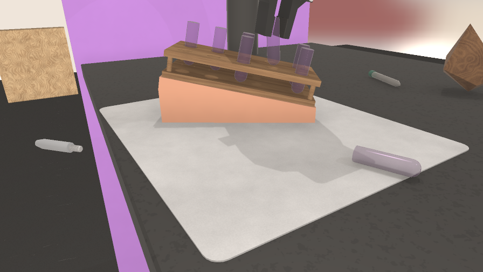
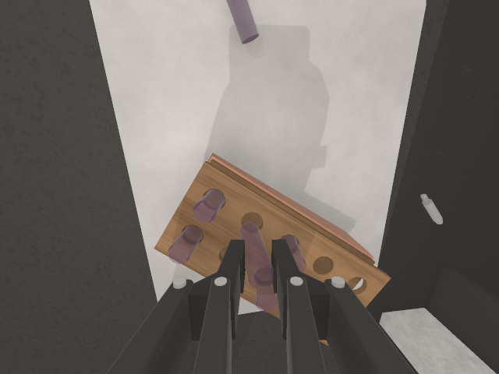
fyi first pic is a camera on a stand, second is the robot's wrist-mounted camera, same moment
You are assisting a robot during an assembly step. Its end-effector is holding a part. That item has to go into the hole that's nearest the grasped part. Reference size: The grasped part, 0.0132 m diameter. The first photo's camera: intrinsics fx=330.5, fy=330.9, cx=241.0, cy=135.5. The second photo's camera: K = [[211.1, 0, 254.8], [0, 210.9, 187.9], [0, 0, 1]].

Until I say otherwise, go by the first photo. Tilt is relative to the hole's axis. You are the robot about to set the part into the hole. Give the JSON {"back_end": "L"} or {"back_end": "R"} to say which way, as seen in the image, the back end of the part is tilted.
{"back_end": "L"}

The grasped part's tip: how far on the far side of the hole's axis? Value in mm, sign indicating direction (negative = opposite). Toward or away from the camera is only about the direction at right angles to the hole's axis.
+3

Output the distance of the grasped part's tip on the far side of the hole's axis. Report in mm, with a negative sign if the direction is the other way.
+3

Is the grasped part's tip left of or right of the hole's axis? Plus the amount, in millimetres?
right, 1 mm

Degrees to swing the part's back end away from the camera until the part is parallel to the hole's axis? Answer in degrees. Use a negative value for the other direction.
-1

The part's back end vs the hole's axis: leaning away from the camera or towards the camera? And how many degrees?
away, 1°
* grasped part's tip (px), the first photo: [273, 65]
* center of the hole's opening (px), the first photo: [272, 67]
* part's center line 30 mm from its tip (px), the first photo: [273, 35]
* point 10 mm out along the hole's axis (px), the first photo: [274, 58]
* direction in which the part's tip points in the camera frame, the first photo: [0.06, 0.94, 0.35]
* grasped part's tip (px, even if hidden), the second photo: [248, 227]
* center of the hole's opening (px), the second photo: [252, 223]
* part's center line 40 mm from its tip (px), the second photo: [259, 268]
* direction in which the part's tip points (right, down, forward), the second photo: [-0.18, -0.36, 0.92]
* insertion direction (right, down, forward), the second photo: [0.01, -0.21, 0.98]
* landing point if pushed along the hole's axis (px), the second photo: [248, 225]
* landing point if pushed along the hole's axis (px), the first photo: [273, 67]
